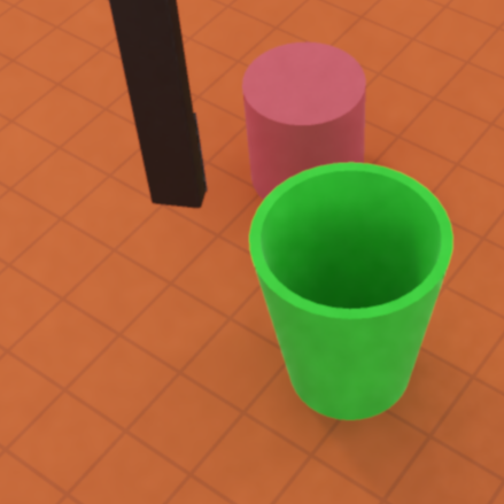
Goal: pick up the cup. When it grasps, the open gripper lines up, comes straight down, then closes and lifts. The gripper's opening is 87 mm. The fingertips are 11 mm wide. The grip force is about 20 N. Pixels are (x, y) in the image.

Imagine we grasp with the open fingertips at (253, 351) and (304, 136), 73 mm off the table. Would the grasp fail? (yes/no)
yes
